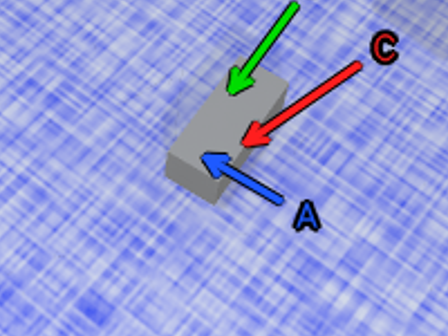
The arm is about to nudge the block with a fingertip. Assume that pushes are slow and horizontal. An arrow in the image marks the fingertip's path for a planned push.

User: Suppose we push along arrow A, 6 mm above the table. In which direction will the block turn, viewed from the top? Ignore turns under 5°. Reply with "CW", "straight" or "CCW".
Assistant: CW
